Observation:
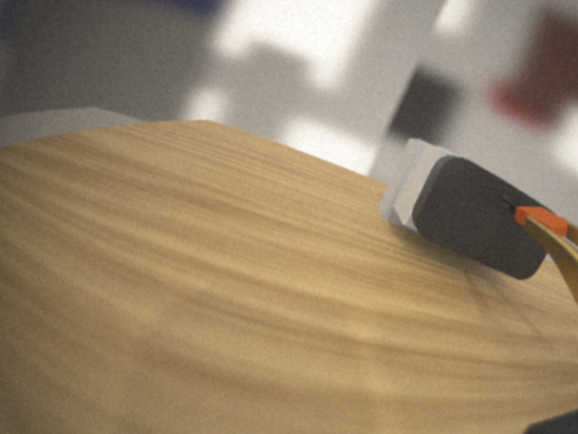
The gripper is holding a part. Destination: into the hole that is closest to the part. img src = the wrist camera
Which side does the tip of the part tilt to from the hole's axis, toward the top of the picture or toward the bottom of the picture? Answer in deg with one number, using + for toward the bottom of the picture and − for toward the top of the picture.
-1

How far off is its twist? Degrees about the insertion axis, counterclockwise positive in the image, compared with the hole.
+24

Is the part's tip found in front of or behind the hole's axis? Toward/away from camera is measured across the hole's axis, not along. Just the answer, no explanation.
behind

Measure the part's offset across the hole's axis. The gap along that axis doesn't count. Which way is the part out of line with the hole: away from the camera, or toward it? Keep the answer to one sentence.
It is out of line away from the camera.

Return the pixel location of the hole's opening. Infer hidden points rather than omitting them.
[512, 205]

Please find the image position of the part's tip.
[519, 208]

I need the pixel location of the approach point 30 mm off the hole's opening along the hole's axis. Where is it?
[543, 221]

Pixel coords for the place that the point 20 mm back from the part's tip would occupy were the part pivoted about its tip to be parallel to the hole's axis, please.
[540, 219]

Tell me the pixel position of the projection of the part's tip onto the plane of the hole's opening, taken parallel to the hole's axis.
[516, 206]

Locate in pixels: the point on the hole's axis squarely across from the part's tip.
[516, 206]
